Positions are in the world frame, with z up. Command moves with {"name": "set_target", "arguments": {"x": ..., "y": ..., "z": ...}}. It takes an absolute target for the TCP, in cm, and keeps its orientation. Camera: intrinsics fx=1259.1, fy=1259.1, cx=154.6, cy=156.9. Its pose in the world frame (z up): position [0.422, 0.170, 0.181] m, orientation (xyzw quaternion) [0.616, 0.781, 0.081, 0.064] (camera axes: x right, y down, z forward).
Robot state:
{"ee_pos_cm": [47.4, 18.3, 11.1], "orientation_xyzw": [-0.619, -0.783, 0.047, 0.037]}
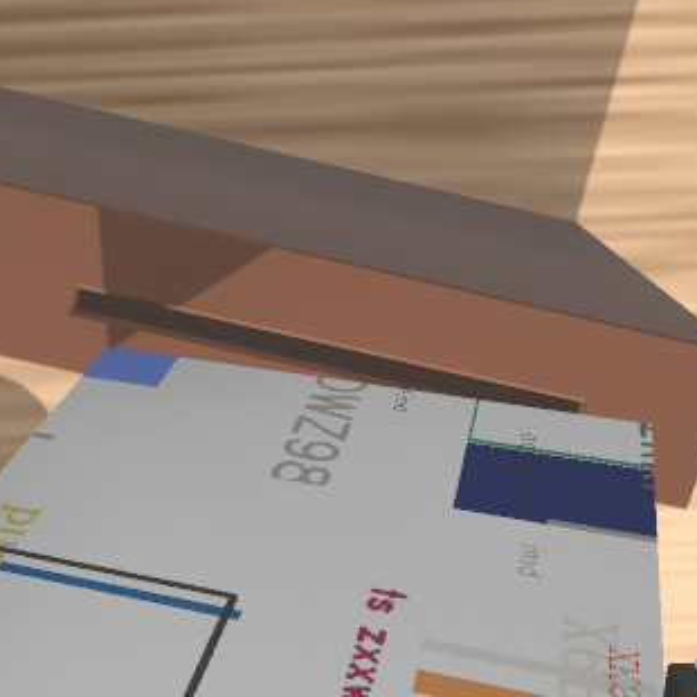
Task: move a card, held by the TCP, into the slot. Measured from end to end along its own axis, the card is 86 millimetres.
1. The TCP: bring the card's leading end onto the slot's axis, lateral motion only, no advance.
{"name": "set_target", "arguments": {"x": 47.5, "y": 18.1, "z": 11.1}}
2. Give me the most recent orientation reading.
[-0.619, -0.783, 0.047, 0.037]
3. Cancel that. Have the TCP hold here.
{"name": "set_target", "arguments": {"x": 47.4, "y": 18.3, "z": 11.1}}
